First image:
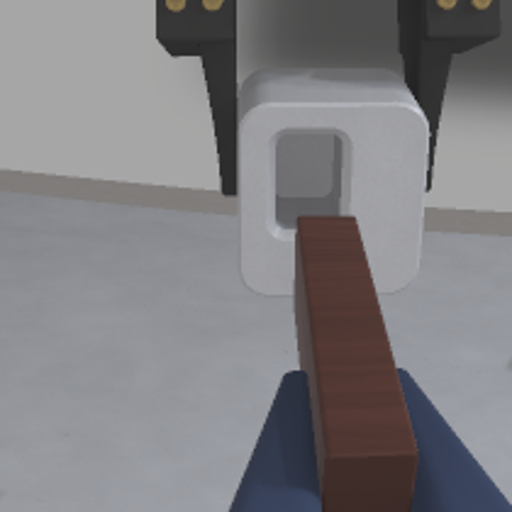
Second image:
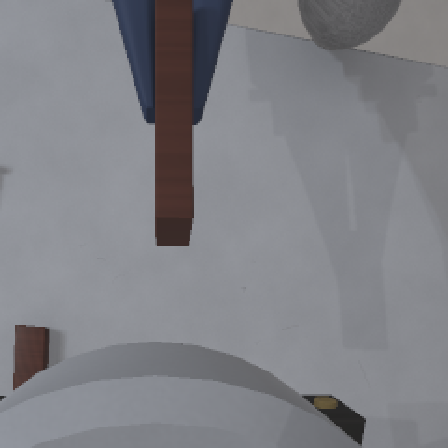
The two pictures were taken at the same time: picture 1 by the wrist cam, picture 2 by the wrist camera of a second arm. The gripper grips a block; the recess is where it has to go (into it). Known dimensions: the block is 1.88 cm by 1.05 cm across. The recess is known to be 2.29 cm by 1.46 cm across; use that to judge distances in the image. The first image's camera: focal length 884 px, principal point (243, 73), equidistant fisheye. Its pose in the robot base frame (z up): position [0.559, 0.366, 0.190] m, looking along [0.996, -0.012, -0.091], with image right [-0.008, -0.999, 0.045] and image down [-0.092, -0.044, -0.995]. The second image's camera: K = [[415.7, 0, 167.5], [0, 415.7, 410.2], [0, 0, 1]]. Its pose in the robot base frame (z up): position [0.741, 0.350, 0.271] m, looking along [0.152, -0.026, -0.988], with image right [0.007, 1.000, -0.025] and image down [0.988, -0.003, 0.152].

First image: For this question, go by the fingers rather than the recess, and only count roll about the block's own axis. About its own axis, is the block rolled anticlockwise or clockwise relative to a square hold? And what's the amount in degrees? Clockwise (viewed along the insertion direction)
0.0°
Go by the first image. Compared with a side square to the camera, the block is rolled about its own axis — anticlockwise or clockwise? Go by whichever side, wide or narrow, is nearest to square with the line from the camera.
clockwise
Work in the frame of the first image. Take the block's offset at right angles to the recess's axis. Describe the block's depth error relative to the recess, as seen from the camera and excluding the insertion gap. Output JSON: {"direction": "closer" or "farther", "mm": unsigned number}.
{"direction": "closer", "mm": 1.9}
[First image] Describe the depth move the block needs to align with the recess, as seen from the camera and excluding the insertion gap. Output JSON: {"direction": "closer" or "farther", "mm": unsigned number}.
{"direction": "farther", "mm": 1.9}
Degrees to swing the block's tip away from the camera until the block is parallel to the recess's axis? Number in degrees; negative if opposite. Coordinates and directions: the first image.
-0.1
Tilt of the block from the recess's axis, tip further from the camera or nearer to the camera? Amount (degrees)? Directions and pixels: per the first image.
0.1° further
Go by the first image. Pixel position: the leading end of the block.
(324, 262)
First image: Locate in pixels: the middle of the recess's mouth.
(309, 186)
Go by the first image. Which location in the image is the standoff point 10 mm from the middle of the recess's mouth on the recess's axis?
(312, 205)
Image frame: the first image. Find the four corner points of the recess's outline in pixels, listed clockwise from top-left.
(276, 136), (344, 136), (340, 232), (275, 233)
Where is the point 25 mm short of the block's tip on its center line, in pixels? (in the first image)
(337, 339)
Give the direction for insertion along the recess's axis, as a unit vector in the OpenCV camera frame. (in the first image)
[0.00, -0.27, 0.96]
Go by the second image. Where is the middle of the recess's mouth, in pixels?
(173, 368)
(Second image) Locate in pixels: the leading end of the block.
(173, 233)
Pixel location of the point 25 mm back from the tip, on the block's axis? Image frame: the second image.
(173, 148)
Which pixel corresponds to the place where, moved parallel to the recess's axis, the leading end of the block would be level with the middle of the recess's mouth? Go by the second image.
(173, 367)
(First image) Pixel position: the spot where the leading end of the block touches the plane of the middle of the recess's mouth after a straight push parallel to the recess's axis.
(309, 178)
